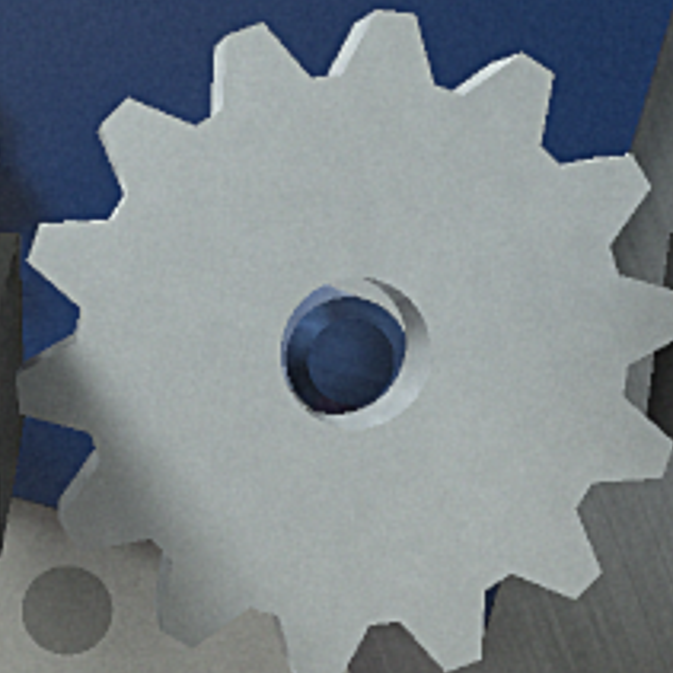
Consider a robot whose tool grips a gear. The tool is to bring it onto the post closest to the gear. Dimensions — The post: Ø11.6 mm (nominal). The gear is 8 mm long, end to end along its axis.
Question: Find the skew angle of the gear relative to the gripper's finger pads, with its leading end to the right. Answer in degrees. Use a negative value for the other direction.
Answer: -3

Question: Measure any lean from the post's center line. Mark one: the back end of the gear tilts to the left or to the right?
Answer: right

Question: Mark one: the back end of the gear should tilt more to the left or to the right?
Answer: left

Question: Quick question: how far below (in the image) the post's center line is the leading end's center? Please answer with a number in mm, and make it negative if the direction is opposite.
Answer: -2.4

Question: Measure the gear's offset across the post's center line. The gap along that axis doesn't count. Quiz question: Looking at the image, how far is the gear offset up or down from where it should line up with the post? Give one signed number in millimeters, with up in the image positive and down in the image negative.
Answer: +2.4 mm

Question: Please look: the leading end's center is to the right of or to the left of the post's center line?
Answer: Left

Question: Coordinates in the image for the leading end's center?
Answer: (335, 344)

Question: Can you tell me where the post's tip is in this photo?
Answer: (351, 361)

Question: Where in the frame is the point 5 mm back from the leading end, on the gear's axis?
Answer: (348, 349)

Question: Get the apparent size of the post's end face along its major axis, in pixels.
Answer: 87 px

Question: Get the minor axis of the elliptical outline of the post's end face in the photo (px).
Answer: 85 px

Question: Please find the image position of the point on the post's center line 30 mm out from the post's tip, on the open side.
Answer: (421, 408)

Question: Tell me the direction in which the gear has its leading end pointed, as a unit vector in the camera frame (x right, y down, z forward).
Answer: [-0.05, -0.06, 1.00]

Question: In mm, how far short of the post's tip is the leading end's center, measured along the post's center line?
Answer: Can't tell exactly from nearly end-on: roughly 4 to 18 mm. A look from the side would help.
